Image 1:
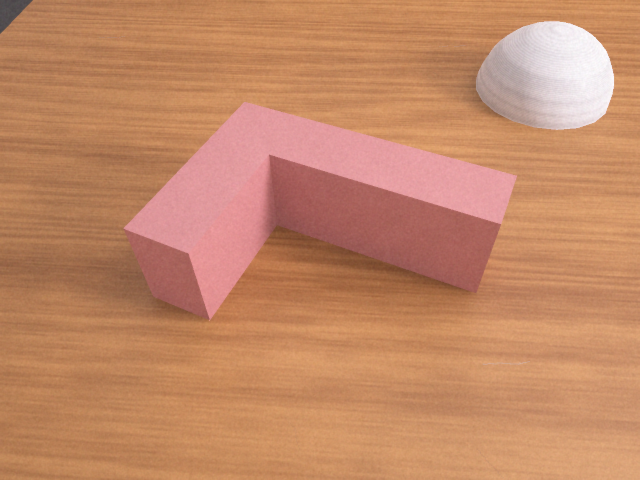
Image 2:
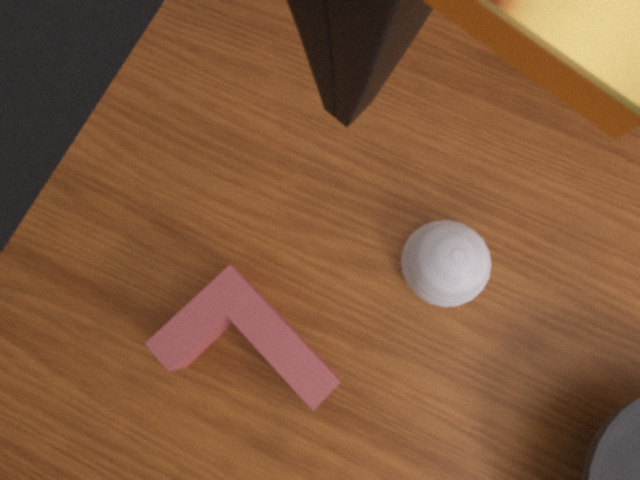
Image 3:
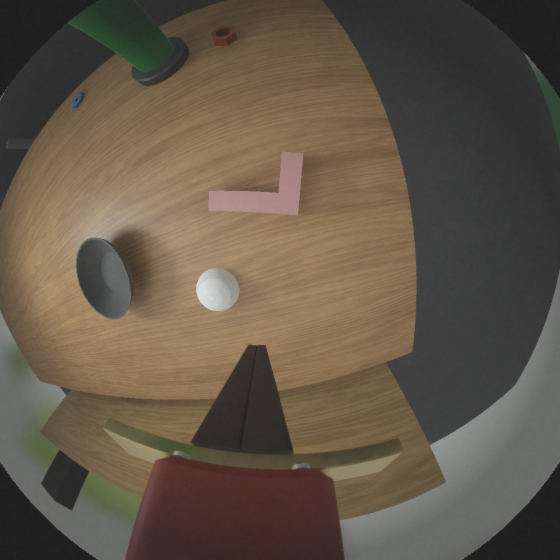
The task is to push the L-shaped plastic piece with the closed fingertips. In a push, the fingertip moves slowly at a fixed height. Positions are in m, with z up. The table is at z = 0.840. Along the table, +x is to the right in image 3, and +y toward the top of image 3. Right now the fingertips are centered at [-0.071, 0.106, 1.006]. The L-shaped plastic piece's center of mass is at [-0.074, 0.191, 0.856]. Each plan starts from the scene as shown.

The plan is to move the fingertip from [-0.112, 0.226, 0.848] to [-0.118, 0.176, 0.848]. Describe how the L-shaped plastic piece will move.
It slides, and turns counterclockwise by about 25° (seen from above).

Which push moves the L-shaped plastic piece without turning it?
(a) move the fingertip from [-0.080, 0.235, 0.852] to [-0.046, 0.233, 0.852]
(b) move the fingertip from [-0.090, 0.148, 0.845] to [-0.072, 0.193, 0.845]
(b)

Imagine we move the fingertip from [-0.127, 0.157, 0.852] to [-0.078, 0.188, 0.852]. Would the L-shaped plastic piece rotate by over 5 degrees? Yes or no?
Yes

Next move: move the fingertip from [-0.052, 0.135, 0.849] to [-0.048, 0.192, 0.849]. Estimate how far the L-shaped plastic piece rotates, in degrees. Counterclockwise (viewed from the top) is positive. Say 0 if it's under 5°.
28

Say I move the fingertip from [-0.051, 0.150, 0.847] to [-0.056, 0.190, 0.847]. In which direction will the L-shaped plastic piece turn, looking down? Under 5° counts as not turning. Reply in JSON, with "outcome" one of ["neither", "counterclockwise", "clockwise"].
{"outcome": "counterclockwise"}

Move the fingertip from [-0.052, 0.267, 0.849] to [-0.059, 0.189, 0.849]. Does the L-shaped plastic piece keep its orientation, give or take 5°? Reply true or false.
false

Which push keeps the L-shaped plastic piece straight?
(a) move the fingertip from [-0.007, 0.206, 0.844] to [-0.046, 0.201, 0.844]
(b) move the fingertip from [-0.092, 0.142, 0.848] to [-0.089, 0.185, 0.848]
(a)

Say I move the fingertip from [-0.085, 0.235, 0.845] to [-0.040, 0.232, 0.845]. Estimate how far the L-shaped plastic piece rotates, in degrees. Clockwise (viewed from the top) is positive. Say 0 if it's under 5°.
24

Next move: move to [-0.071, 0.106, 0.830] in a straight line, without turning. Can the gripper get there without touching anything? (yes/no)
no
